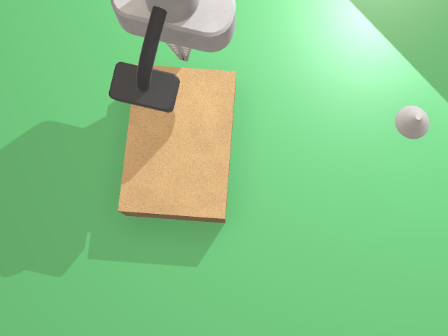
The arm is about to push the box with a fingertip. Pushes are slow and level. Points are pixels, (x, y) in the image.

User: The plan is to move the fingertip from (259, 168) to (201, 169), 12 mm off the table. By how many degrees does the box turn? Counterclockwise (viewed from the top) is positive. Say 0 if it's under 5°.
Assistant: -16
